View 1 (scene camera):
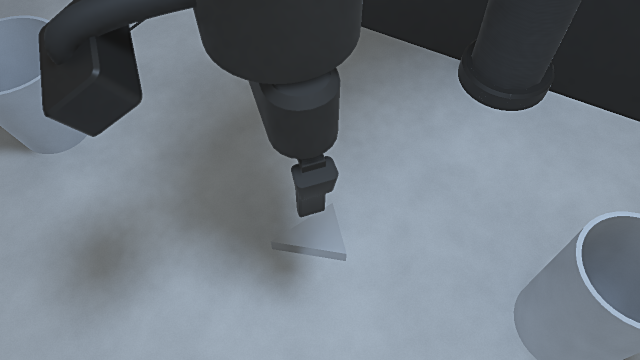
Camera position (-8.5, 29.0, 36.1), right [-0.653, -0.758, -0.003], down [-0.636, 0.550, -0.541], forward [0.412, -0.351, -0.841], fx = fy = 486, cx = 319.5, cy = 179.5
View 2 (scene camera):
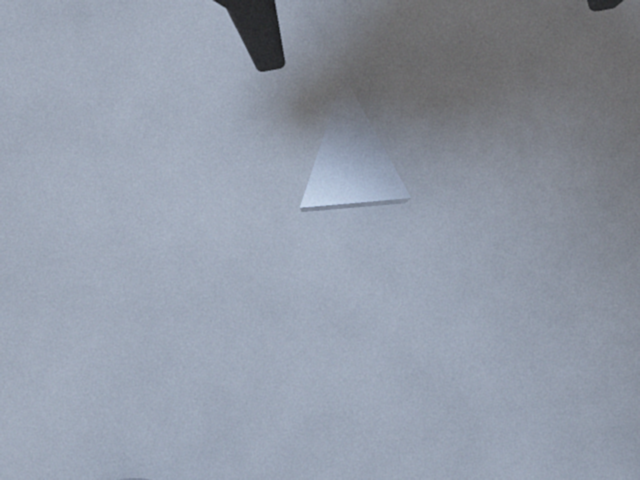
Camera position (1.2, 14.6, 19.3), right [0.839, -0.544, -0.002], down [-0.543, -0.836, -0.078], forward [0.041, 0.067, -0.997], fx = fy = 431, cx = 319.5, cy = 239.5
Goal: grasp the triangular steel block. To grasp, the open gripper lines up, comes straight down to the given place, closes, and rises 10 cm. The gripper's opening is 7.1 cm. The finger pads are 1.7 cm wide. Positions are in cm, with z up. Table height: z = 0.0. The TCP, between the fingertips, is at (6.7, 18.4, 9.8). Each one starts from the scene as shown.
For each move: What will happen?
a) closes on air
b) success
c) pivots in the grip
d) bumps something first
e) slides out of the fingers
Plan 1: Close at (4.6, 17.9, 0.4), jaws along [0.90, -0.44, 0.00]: b
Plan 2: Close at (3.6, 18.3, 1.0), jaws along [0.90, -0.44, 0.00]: b
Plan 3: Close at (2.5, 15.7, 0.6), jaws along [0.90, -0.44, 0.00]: a
